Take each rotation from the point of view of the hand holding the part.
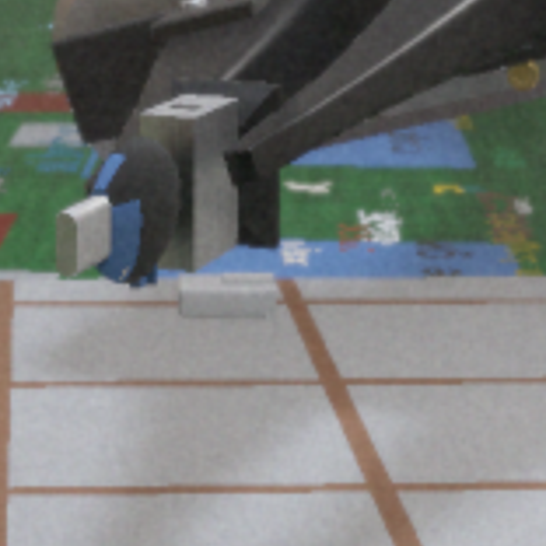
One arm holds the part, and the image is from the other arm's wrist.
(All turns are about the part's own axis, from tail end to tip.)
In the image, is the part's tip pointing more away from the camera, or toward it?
Toward
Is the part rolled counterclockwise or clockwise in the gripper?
Counterclockwise
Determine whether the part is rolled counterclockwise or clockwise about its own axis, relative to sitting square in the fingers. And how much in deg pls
17 degrees counterclockwise
